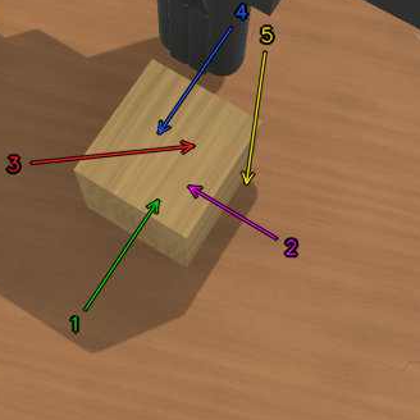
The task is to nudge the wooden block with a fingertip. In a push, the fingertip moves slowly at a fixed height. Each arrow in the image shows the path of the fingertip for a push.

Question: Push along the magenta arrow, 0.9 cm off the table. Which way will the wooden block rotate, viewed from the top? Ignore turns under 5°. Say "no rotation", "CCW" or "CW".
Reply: no rotation
